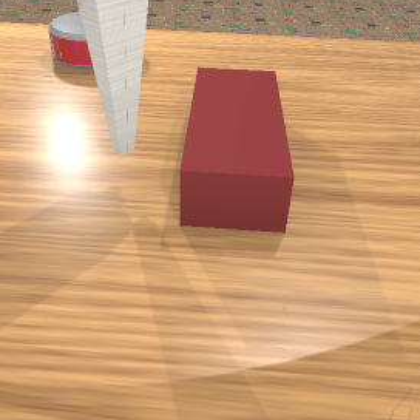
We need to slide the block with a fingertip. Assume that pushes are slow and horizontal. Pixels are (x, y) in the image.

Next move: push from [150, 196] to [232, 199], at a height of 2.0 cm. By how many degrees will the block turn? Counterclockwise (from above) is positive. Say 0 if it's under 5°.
21
